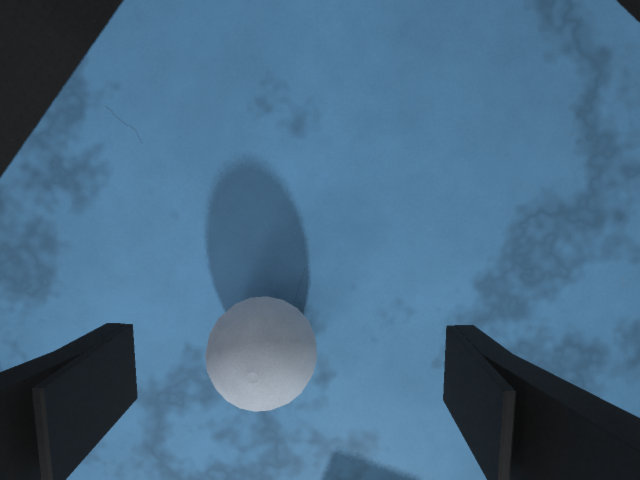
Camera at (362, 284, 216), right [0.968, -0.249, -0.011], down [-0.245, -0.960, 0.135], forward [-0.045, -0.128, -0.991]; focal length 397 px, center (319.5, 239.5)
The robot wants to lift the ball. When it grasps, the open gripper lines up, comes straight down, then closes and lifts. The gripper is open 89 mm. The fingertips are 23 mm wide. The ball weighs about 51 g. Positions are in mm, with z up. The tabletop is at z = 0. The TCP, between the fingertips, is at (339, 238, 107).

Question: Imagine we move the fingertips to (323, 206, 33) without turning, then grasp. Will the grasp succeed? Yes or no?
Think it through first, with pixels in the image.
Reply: Open fingertips: (195, 361) and (379, 362)
Their height above the table: 33 mm
Way in: clear.
The fingers overlap it by 21 mm from their tips.
Width at the pads: 52 mm
Once gripped, the pads press on it about 10° from head-on.
Weight: about 51 g
Center of mass: (262, 351), 2 mm horizontally from the middle of where it's gripped
The pads can hold that.
Answer: Yes

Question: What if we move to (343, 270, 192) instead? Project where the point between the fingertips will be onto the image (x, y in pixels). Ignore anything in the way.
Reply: (108, 468)

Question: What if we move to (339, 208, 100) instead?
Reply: (316, 440)
